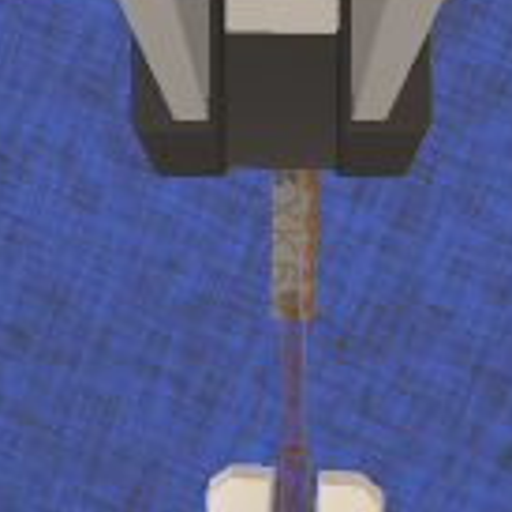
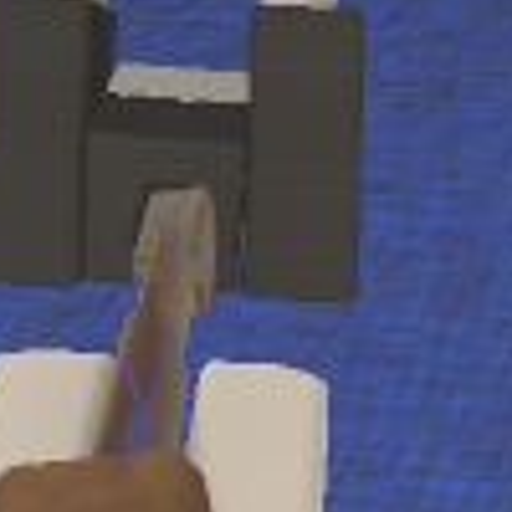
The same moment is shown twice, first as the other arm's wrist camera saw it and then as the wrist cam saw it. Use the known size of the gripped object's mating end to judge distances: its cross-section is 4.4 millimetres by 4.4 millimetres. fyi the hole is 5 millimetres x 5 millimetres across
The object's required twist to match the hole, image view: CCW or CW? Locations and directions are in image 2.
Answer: CW
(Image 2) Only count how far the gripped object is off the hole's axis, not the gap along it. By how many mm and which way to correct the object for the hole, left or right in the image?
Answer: 1.7 mm left
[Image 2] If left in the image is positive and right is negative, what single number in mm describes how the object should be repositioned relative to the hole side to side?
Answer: +1.7 mm
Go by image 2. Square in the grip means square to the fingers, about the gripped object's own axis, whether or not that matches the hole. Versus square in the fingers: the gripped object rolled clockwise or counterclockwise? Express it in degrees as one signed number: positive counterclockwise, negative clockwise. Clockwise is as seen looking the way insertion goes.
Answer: 10
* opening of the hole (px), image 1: (279, 167)
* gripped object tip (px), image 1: (294, 169)
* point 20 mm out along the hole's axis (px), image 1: (277, 349)
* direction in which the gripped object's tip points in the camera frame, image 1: [0.01, -1.00, -0.02]
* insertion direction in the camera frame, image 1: [0.01, -1.00, -0.02]
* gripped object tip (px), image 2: (184, 216)
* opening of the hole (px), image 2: (161, 215)
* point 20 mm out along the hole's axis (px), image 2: (140, 300)
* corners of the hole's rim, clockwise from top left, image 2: (129, 180), (196, 185), (193, 249), (126, 243)
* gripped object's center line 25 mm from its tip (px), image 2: (161, 328)
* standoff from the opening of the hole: 0.1 mm
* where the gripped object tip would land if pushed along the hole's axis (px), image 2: (184, 216)
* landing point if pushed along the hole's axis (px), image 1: (294, 167)
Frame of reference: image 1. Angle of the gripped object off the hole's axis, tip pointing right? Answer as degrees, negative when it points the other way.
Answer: 0
